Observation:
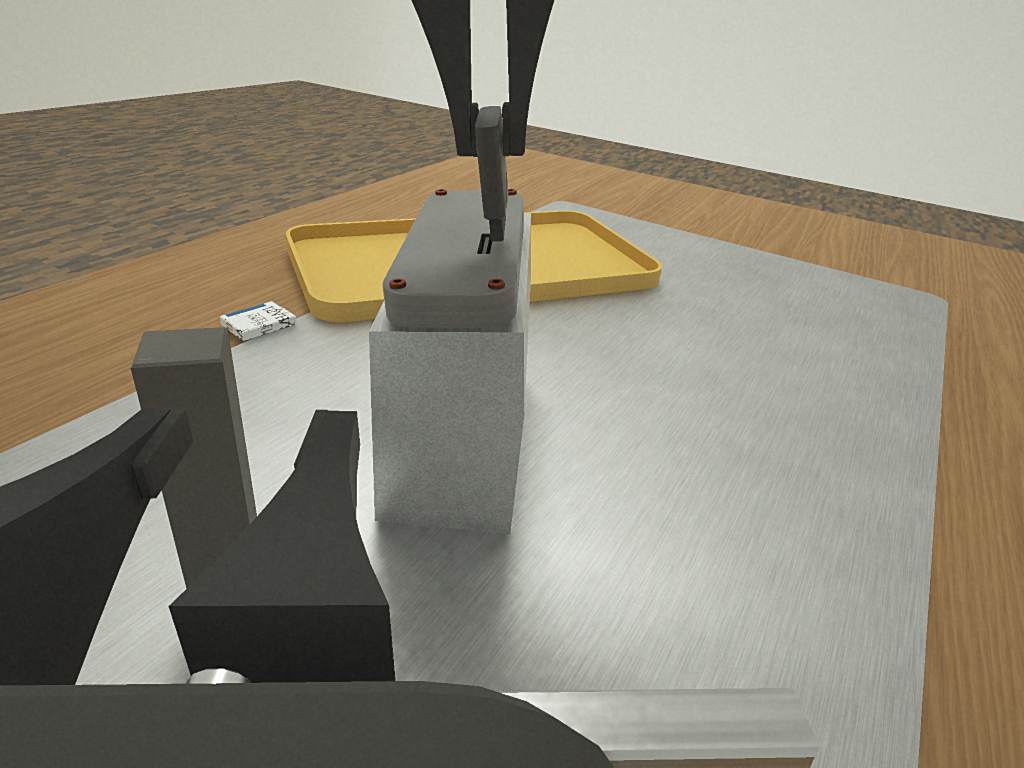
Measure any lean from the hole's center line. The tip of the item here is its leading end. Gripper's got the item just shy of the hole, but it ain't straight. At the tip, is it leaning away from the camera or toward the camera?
Away
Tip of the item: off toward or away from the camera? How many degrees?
Away, 3.9°
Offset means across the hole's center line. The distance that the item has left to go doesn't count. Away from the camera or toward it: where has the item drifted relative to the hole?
Toward it
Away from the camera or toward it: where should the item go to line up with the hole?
Away from it
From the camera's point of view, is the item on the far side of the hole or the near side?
The near side
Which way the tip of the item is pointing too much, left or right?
It points too much to the right.
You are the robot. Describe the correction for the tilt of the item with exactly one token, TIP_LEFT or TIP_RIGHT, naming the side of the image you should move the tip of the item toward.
TIP_LEFT
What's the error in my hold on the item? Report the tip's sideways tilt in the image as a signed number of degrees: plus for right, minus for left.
3.6°
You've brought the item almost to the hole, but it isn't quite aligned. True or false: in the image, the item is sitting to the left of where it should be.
False
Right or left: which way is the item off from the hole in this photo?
It's off to the right.
